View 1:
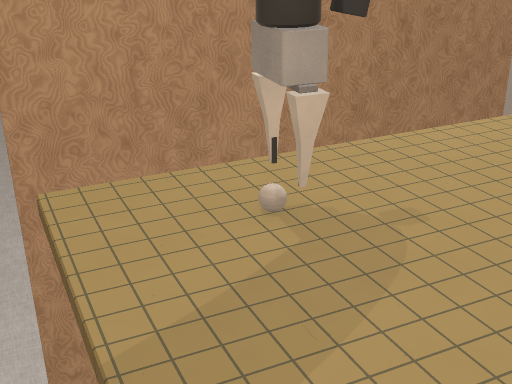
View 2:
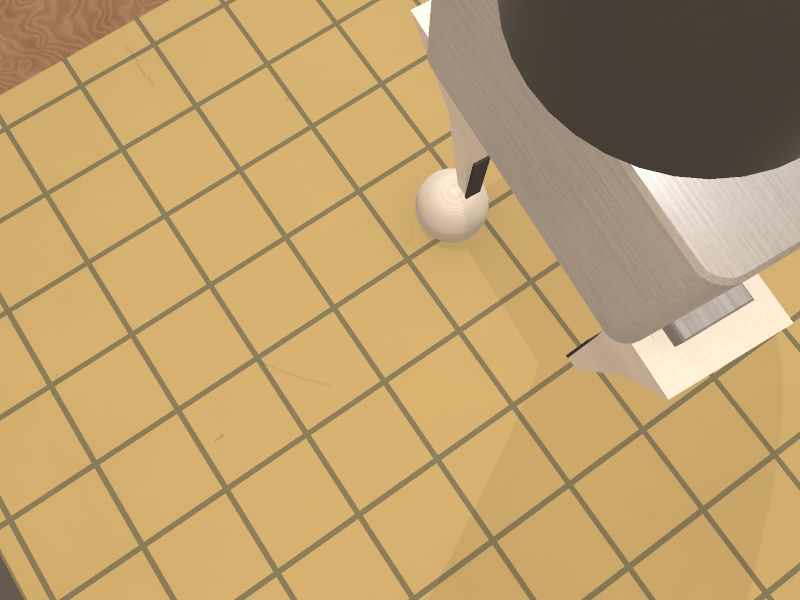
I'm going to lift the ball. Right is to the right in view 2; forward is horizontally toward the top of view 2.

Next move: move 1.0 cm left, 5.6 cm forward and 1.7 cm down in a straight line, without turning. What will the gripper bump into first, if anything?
Nothing
